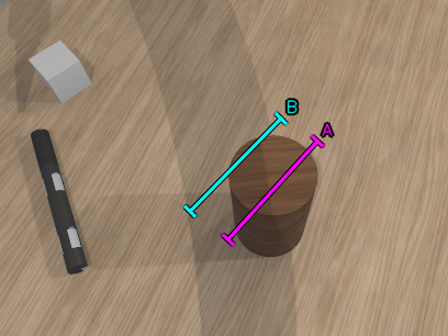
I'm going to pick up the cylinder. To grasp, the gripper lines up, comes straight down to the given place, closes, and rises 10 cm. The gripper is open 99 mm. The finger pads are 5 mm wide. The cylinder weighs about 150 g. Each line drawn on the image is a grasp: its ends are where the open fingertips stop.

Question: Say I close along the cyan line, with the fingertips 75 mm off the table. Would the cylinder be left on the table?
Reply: Yes.
